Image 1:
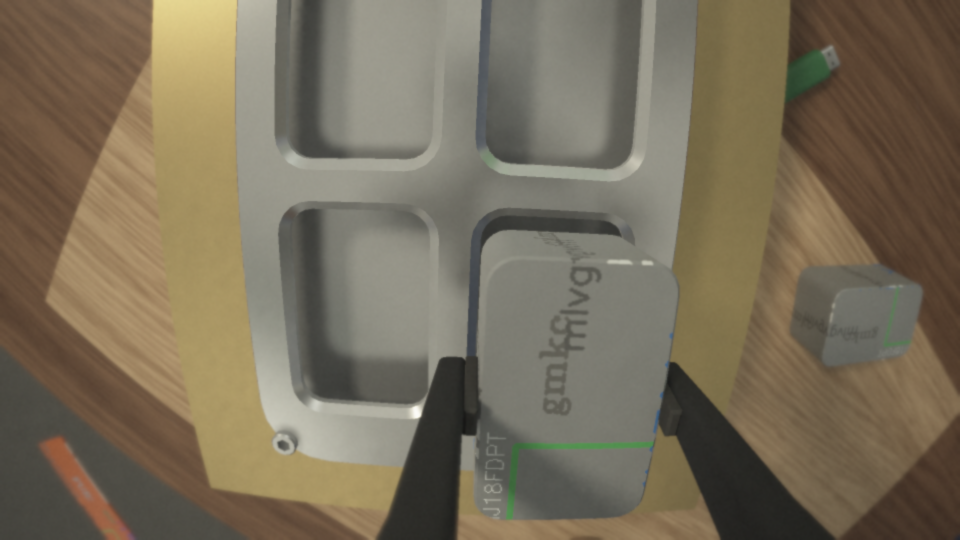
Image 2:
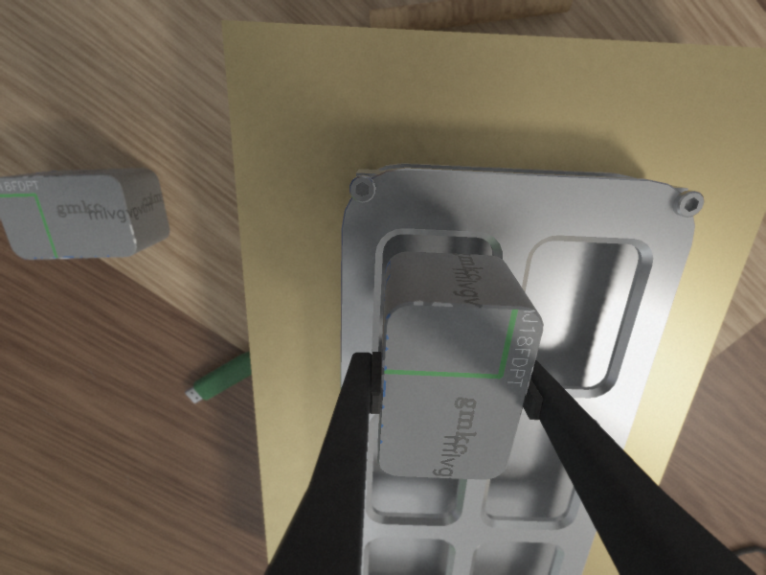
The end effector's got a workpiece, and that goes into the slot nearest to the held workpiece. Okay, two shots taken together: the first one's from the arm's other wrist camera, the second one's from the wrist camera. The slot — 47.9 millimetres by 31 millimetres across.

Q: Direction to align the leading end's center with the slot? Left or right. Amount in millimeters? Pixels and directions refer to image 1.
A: Right, 0.3 mm

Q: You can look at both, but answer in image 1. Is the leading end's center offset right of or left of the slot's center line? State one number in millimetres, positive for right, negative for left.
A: -0.3

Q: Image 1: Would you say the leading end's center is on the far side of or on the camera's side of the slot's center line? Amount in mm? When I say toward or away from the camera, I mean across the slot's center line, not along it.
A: Camera's side, 0.1 mm

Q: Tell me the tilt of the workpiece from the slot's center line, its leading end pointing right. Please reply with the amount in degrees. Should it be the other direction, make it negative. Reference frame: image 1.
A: -2

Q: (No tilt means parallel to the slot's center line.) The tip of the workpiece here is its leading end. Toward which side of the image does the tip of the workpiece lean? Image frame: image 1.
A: Left

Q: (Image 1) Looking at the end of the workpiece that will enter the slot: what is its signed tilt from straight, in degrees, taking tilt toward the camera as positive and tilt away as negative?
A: -5°

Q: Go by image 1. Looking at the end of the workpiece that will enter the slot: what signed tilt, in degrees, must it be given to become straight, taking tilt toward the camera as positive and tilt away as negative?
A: 5°
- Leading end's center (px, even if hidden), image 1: (551, 347)
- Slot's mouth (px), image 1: (547, 326)
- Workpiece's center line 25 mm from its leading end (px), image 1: (573, 403)
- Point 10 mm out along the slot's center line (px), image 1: (553, 346)
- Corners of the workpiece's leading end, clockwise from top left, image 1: (484, 230), (633, 238), (607, 445), (474, 444)
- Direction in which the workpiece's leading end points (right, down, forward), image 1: [-0.01, -0.22, 0.98]
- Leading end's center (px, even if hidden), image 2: (438, 334)
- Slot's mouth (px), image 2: (433, 317)
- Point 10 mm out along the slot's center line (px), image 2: (437, 333)
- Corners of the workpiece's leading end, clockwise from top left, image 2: (388, 251), (509, 257), (480, 403), (380, 398)
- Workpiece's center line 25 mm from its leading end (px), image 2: (452, 400)
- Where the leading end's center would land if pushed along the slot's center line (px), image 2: (434, 317)
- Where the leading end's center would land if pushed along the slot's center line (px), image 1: (545, 326)
